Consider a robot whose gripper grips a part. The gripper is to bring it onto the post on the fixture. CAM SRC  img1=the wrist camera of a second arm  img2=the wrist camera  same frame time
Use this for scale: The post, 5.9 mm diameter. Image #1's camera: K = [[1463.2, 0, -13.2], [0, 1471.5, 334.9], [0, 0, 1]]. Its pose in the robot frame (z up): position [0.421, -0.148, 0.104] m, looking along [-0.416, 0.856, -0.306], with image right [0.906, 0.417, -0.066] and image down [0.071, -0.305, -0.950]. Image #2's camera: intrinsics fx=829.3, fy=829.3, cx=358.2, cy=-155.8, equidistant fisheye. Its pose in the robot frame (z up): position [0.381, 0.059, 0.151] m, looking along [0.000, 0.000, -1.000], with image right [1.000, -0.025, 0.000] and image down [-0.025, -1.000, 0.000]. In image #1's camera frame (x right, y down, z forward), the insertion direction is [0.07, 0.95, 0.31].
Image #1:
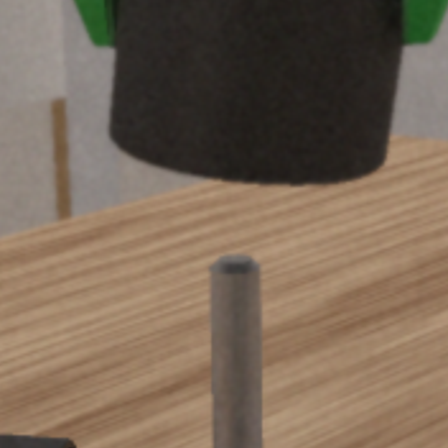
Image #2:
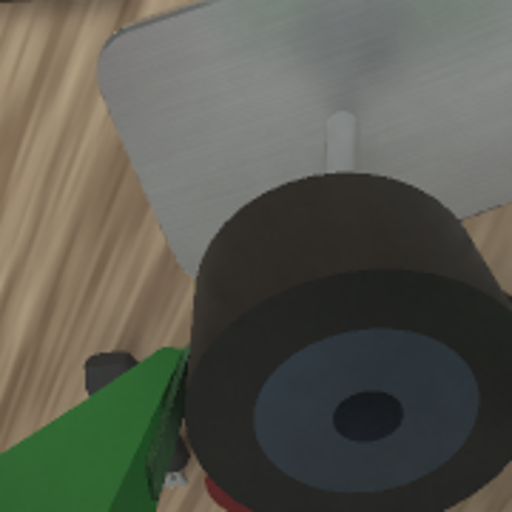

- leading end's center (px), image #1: [244, 150]
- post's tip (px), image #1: [235, 258]
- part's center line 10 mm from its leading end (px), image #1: [255, 61]
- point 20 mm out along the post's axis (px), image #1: [232, 82]
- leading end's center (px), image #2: [339, 296]
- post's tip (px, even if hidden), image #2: [335, 260]
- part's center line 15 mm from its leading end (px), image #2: [358, 376]
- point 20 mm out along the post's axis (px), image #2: [330, 351]
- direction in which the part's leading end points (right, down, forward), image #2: [-0.13, 0.00, 0.99]
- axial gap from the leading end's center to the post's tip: 12.0 mm
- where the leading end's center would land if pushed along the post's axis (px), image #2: [341, 246]
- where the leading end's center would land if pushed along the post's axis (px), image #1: [245, 254]

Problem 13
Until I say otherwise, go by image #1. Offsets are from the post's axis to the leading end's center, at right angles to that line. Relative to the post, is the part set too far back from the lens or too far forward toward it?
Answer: Too far back from the lens, 1.6 mm.

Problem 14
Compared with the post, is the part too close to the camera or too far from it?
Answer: Too far

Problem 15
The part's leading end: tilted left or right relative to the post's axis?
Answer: left

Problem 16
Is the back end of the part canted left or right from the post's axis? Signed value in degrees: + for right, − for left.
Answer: 7

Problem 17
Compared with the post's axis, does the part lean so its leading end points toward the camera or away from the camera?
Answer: away

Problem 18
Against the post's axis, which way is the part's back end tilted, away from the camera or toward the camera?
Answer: toward

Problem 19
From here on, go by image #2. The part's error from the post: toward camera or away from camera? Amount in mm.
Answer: Toward camera, 1.9 mm.
